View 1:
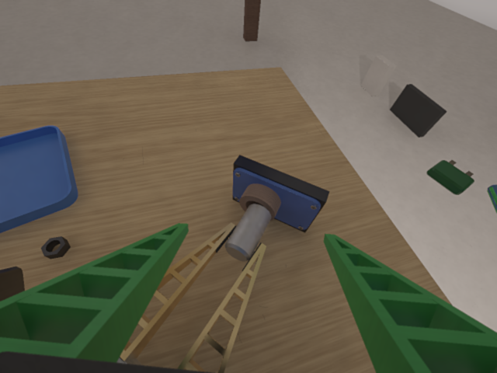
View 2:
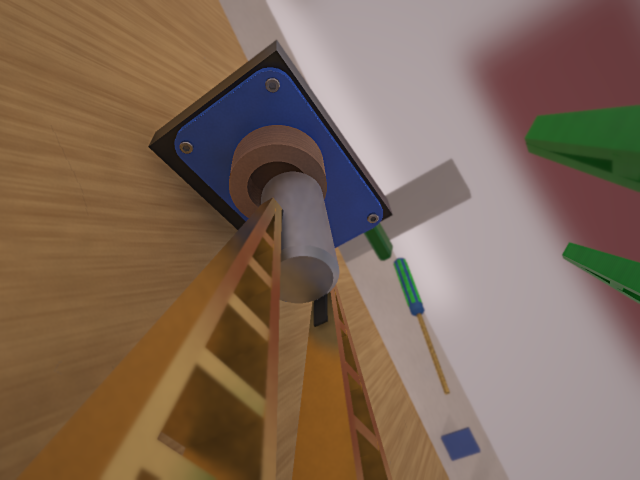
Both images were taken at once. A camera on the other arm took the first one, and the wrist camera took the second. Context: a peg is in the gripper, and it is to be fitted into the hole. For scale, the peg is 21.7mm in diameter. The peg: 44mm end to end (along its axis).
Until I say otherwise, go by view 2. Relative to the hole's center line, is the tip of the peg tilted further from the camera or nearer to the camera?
further
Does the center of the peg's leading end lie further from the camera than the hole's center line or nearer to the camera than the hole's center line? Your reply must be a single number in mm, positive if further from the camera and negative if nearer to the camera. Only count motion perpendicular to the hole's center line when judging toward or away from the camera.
2
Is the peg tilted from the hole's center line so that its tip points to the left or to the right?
left
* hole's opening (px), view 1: (256, 209)
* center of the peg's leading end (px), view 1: (260, 211)
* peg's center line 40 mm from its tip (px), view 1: (238, 250)
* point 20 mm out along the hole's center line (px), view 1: (246, 227)
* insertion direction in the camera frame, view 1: [0.44, -0.71, 0.55]
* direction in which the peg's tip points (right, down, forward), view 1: [0.45, -0.67, 0.59]
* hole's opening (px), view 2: (278, 188)
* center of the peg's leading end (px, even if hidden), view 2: (291, 196)
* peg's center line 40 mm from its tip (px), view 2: (300, 271)
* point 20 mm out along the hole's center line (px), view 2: (278, 223)
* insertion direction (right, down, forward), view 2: [-0.07, -0.65, 0.76]
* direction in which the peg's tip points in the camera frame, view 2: [-0.11, -0.61, 0.78]
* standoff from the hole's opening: 2 mm
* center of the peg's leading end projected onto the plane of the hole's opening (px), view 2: (291, 193)
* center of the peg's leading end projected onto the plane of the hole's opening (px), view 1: (261, 209)
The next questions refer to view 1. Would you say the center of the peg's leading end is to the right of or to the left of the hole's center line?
right
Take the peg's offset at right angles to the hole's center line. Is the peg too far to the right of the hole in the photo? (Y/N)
Y
